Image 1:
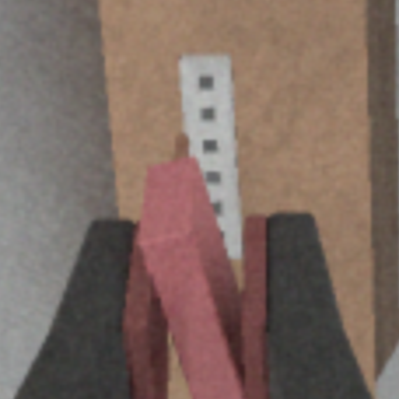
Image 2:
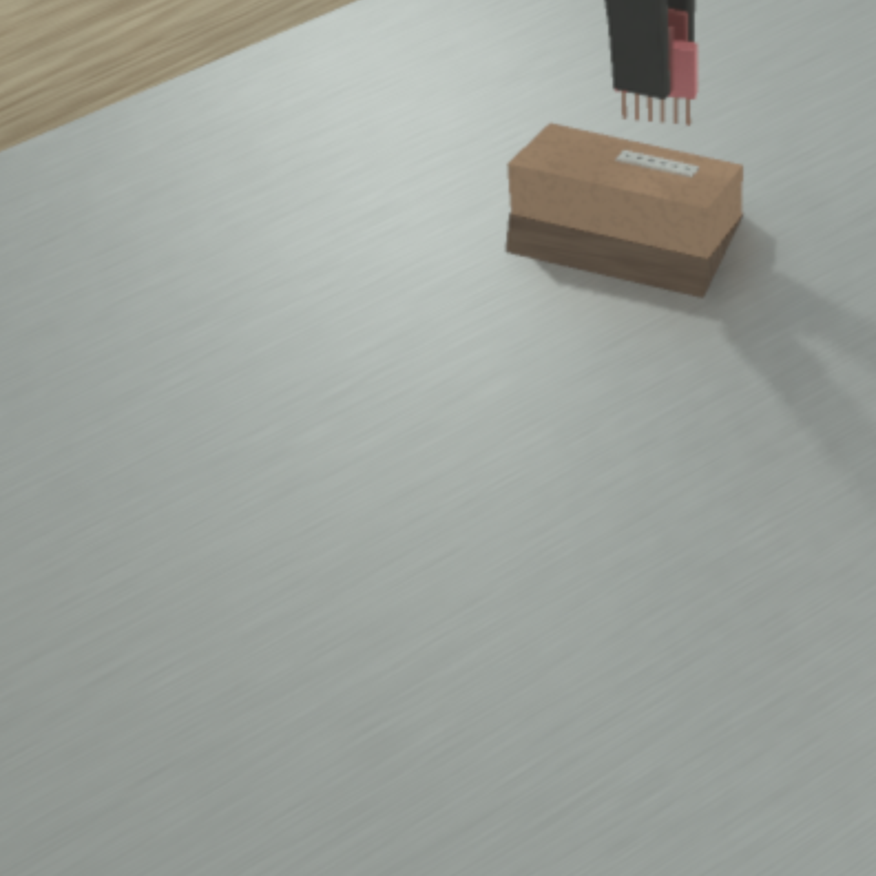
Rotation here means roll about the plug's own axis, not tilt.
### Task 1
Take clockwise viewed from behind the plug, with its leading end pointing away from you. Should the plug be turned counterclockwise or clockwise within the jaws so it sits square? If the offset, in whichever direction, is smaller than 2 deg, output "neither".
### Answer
Clockwise
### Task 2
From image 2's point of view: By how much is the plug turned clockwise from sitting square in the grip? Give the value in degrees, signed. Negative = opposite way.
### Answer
-12.6
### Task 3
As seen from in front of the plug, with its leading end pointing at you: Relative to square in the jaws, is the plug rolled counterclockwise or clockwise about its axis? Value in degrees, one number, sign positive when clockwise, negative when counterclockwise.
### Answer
12.6
